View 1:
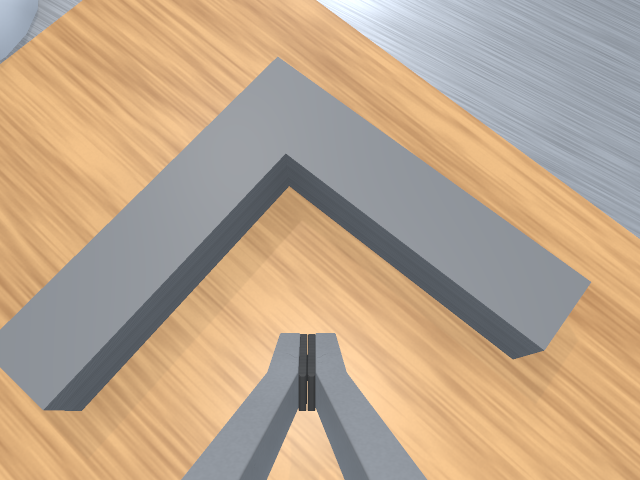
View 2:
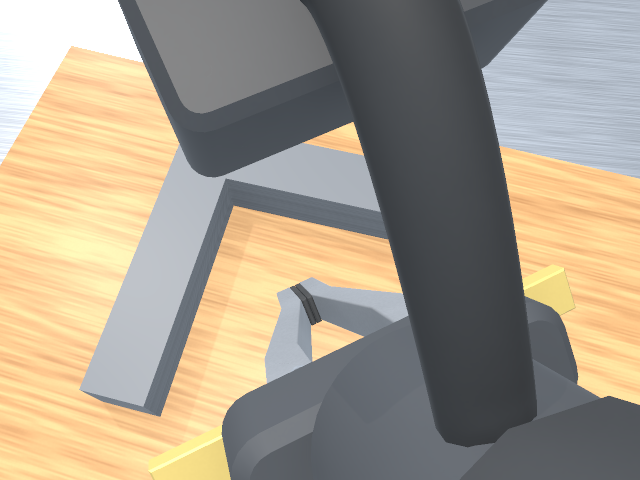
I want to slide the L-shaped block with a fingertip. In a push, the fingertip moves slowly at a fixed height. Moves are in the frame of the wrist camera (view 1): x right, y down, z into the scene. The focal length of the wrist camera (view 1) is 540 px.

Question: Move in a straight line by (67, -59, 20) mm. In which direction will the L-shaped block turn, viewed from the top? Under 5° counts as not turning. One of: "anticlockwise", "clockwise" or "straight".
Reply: anticlockwise
